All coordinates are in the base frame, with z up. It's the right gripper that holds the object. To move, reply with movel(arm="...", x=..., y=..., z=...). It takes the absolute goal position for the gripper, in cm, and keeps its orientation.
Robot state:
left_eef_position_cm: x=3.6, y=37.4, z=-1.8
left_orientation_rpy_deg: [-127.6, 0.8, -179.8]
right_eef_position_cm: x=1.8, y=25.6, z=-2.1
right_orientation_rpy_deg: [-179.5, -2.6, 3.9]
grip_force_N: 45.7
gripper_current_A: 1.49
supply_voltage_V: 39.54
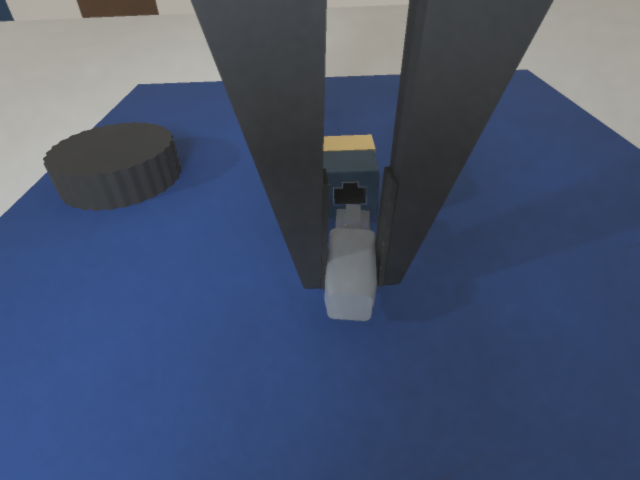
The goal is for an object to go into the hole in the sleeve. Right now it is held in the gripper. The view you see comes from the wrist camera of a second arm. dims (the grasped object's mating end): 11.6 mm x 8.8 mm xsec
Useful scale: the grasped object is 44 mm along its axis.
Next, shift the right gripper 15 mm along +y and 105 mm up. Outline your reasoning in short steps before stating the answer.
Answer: Now at x=1.8, y=25.6, z=-2.1
Move by x=0.0, y=1.5, z=10.5
x: 1.8 + 0.0 = 1.8
y: 25.6 + 1.5 = 27.1
z: -2.1 + 10.5 = 8.4
=> movel(arm="right", x=1.8, y=27.1, z=8.4)

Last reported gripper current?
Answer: 1.49 A
